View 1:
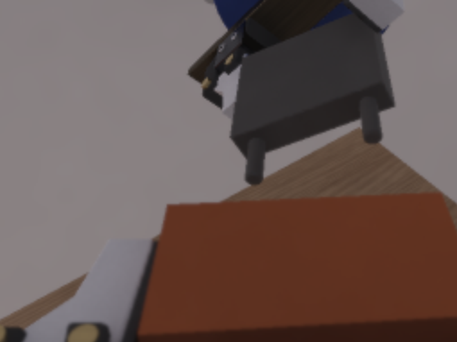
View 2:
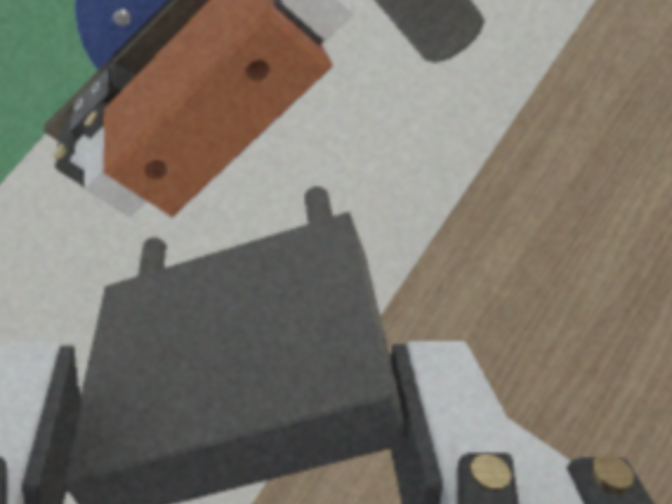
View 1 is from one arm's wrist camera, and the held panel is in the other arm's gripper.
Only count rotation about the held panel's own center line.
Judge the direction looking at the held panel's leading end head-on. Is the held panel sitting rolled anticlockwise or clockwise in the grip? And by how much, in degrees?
21° clockwise
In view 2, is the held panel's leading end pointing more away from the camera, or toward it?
away
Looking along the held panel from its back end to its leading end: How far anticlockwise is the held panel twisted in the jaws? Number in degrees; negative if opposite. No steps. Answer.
21
